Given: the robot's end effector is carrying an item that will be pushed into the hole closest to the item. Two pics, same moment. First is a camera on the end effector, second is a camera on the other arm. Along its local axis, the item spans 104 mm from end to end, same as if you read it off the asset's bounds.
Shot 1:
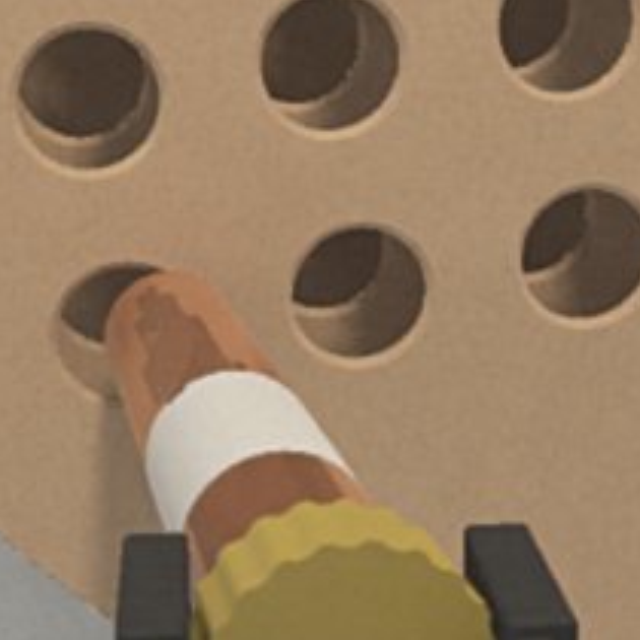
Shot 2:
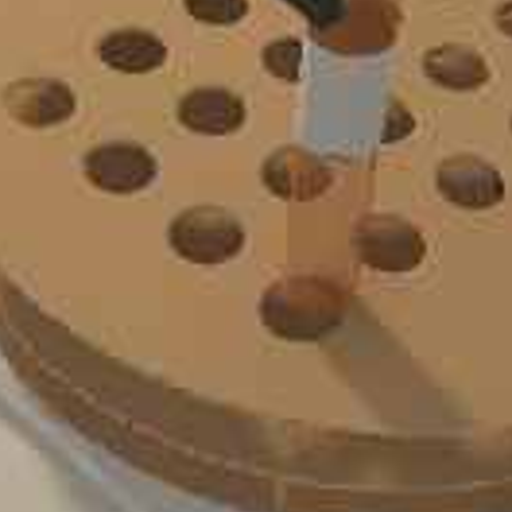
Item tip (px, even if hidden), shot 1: (169, 334)
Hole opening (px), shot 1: (126, 335)
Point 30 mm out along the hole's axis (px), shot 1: (143, 409)
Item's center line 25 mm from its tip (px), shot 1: (195, 385)
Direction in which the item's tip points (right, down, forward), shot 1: [-0.14, -0.15, 0.98]
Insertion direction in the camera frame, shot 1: [-0.11, -0.20, 0.97]
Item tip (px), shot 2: (318, 296)
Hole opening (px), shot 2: (299, 309)
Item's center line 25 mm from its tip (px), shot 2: (327, 222)
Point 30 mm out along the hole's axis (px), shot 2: (309, 224)
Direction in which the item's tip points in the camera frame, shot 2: [-0.07, 0.60, 0.80]
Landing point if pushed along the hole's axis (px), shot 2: (318, 298)
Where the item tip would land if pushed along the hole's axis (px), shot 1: (169, 333)

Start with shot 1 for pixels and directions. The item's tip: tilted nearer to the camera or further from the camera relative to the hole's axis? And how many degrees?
2° further

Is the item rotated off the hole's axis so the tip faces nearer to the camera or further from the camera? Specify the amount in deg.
2° further

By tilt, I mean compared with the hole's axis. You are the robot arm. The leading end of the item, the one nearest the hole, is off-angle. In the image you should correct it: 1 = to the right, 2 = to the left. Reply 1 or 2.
1

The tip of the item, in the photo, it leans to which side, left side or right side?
left
